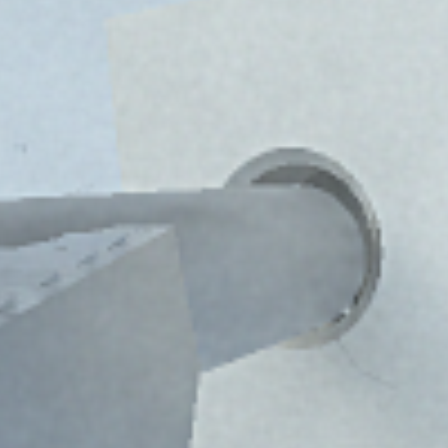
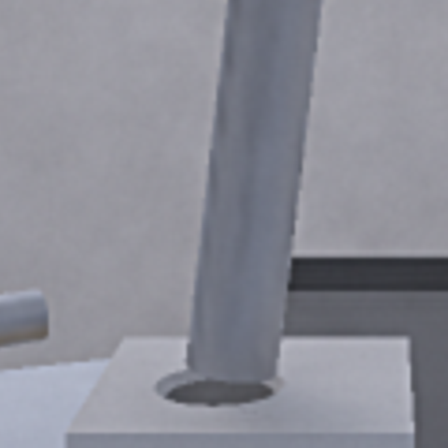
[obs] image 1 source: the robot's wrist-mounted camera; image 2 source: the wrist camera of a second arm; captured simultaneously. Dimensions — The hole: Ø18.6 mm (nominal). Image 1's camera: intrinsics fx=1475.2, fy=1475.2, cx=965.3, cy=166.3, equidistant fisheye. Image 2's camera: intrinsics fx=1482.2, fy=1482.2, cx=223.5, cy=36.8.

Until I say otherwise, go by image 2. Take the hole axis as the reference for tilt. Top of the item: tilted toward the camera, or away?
Toward
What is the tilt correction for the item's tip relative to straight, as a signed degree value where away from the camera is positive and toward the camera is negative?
-2°
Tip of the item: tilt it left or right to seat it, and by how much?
Right by 8°
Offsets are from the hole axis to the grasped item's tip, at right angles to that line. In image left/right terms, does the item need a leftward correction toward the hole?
Yes
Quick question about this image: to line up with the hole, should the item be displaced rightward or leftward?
It should be displaced leftward.
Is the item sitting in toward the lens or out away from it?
in
